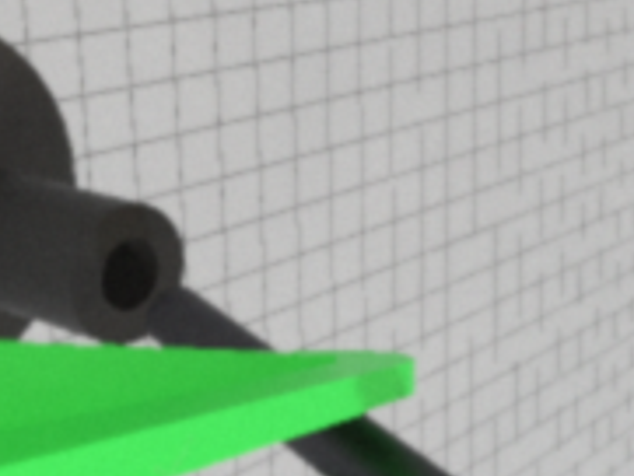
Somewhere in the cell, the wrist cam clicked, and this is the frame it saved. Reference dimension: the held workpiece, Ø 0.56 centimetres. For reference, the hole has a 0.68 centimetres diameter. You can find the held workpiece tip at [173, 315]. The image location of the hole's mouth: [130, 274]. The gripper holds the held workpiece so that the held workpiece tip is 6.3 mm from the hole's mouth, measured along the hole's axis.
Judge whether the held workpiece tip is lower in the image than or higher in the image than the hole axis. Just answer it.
Lower
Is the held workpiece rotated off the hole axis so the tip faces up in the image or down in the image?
Up
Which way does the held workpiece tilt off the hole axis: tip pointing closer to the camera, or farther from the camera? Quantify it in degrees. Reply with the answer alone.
Farther, 9°
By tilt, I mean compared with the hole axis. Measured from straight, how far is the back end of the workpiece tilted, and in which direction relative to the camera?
9°, toward the camera
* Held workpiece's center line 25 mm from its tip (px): [338, 440]
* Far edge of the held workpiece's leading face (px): [197, 323]
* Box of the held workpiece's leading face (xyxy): [145, 285, 201, 344]
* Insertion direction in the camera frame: [-0.78, -0.16, 0.61]
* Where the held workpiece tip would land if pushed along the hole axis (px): [126, 300]
